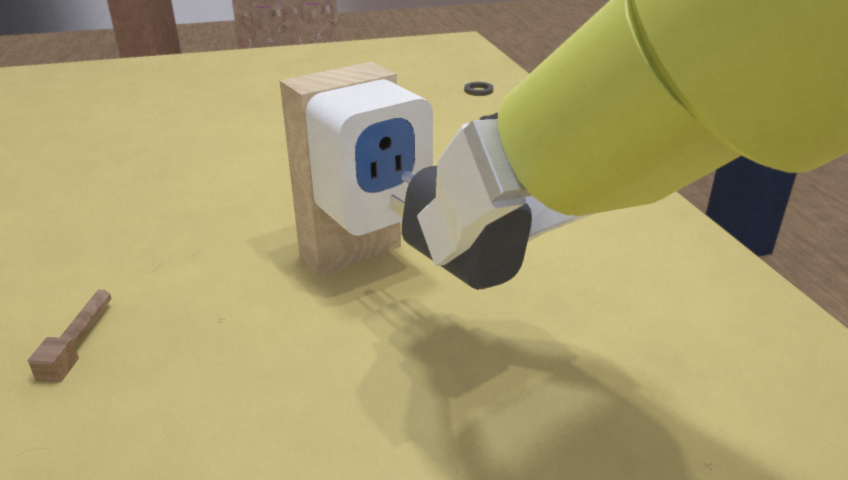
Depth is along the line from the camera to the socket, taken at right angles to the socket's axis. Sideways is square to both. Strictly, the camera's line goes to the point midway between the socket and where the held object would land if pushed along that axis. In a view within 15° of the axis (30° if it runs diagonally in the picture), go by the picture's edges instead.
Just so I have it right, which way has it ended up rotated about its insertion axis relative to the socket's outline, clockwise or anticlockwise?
Clockwise

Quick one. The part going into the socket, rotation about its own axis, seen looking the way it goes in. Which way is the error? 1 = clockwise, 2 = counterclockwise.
1

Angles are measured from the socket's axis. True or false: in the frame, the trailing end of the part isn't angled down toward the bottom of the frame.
True

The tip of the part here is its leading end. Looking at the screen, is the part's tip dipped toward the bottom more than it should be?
Yes

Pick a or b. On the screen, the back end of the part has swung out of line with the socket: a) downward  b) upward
b

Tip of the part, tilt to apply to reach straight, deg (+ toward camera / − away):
-2°

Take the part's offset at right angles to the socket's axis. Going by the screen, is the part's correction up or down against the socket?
The correction is up on the screen.

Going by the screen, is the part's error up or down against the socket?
The error is down on the screen.

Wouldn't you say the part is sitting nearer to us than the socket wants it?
No

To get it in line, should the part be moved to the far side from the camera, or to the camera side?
To the camera side, 7.1 mm.

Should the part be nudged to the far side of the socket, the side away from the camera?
No
